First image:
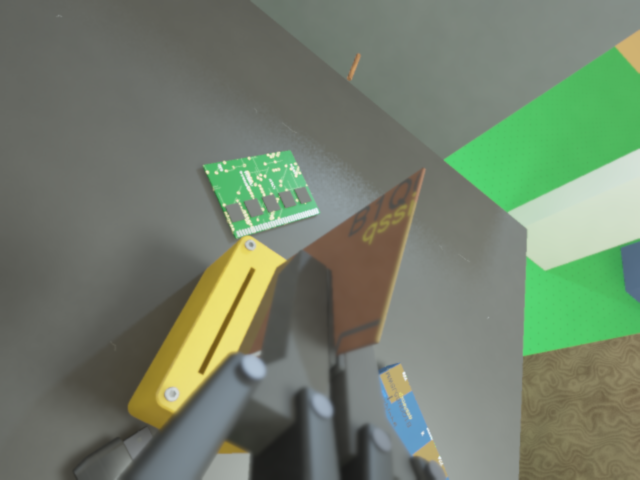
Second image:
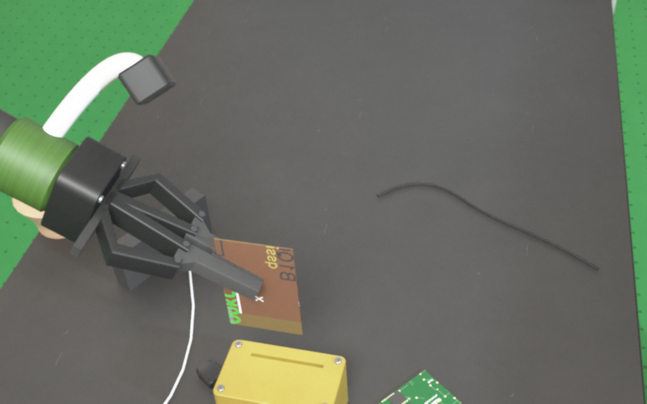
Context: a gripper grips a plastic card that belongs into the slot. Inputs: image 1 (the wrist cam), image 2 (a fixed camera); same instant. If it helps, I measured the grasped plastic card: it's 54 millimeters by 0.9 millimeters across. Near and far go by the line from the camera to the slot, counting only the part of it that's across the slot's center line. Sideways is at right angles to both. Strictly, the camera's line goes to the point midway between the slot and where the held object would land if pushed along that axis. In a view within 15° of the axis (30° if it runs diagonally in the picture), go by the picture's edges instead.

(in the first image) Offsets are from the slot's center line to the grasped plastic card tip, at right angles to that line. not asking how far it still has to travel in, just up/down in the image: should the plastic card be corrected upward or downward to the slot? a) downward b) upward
b

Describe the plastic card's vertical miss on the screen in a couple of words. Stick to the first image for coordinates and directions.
Too far down

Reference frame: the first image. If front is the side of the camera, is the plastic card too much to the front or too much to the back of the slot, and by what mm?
Too much to the front, 10.2 mm.

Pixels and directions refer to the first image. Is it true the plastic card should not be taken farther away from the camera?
No

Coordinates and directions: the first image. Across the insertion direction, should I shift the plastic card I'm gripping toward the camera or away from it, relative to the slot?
I should shift it away from the camera.
